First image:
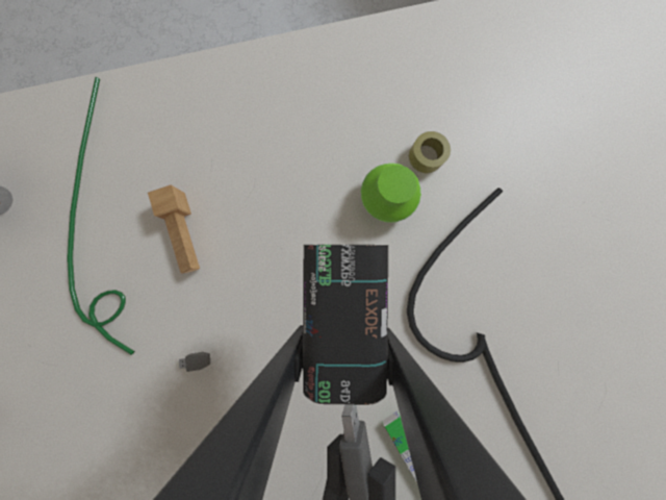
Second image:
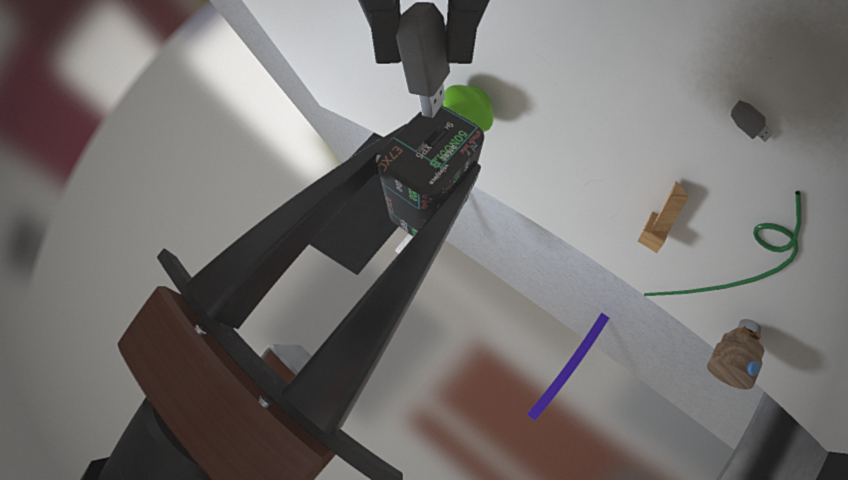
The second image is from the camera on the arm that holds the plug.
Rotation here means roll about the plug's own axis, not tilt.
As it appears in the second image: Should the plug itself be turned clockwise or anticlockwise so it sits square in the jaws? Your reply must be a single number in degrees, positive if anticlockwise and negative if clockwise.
24.9
